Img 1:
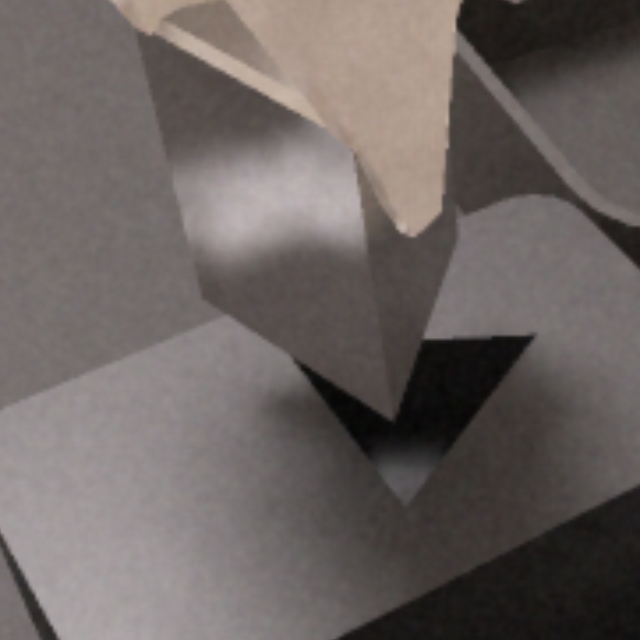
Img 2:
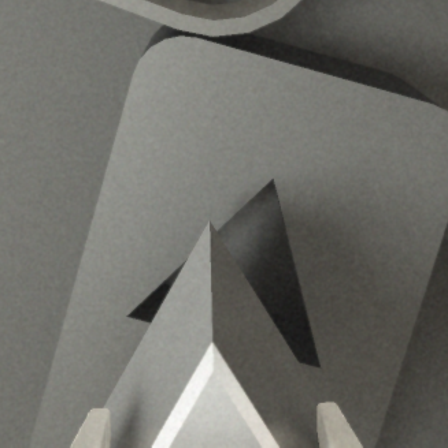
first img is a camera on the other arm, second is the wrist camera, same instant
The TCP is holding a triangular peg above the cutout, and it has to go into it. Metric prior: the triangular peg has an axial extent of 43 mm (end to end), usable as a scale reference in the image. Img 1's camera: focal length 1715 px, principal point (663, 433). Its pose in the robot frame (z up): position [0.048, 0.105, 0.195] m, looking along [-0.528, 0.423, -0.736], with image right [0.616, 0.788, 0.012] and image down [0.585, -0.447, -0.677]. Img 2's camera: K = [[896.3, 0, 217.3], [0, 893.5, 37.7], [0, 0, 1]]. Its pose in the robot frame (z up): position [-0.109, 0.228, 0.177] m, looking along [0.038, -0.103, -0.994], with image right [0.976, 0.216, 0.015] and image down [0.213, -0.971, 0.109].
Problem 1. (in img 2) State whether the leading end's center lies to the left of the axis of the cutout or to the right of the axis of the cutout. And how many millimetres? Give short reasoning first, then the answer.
Leading end at (212, 340), cutout at (240, 288)
Gap along the axis ≈ 11.9 mm
Pushed straight in, it lands at (211, 308)
Its miss has a component of 30.0 px to the left
Scale that way ≈ 6.12 px/mm
Offset = 30.0 / 6.12 = 4.9 mm
So: Left, 4.9 mm
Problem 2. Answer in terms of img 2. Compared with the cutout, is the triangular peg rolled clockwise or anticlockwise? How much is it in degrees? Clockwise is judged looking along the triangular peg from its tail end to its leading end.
Anticlockwise, 17°
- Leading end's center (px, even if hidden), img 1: (353, 323)
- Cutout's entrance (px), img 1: (408, 392)
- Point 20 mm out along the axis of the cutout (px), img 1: (392, 276)
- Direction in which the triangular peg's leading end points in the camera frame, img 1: [-0.01, 0.68, 0.74]
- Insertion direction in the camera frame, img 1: [-0.01, 0.68, 0.74]
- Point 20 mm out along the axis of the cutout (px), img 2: (246, 343)
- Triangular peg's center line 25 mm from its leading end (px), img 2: (214, 430)
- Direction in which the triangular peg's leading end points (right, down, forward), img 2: [-0.02, -0.11, 0.99]
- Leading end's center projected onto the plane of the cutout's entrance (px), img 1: (364, 390)
